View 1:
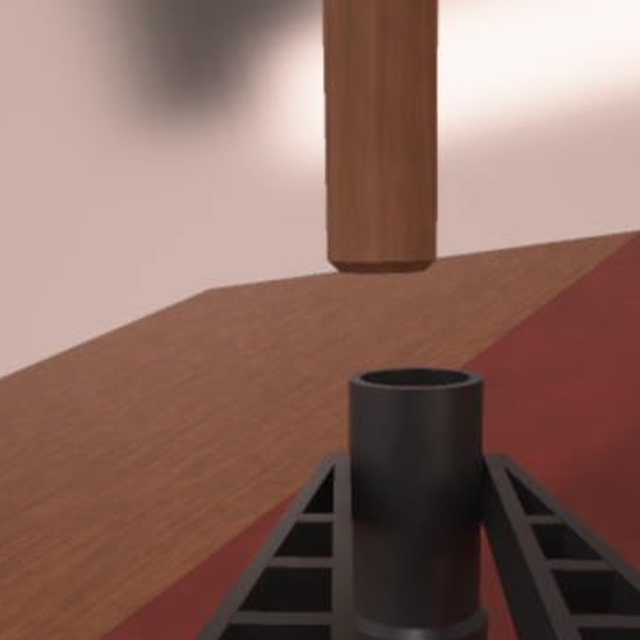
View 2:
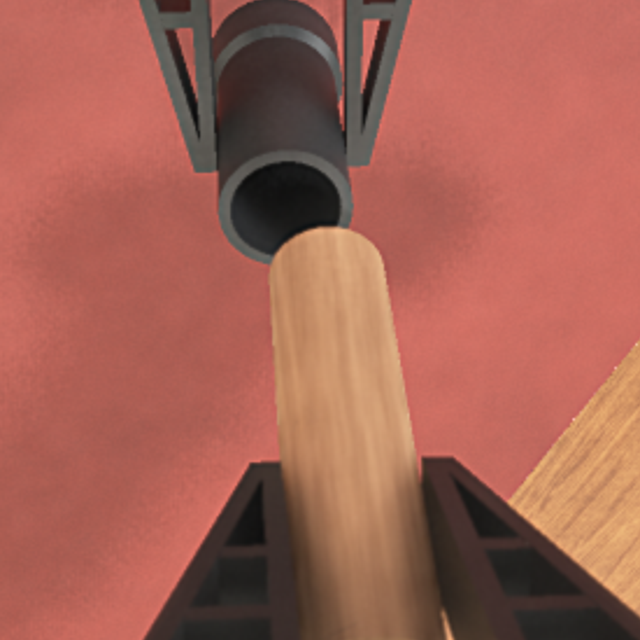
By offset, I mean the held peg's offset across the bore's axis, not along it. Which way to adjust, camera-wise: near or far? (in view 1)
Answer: Far.
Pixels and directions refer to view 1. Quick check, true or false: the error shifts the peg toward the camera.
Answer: True
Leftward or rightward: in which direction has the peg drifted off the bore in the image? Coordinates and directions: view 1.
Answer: Leftward
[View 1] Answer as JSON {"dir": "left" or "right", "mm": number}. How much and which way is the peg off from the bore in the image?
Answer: {"dir": "left", "mm": 5.6}
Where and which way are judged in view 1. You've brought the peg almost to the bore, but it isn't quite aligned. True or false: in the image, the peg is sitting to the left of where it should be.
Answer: True
